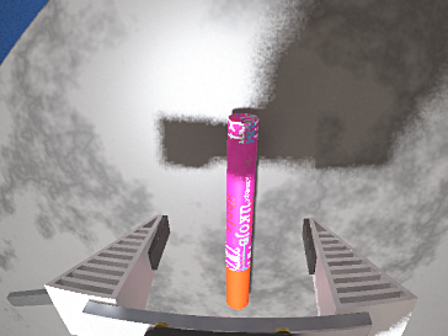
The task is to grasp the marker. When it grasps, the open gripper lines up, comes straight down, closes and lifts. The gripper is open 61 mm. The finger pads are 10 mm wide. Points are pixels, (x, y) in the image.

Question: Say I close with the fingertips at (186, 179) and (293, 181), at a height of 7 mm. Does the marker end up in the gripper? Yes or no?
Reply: Yes
